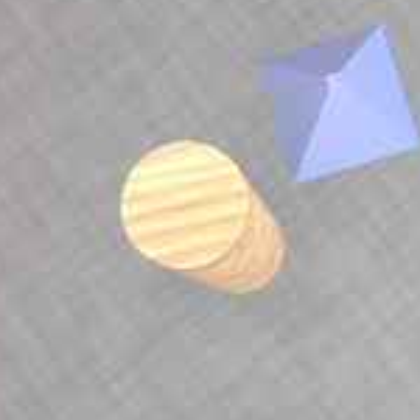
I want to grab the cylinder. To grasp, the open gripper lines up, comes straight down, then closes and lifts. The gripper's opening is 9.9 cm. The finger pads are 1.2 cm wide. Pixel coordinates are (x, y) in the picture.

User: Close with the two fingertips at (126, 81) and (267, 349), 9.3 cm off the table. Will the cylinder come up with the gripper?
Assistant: Yes.
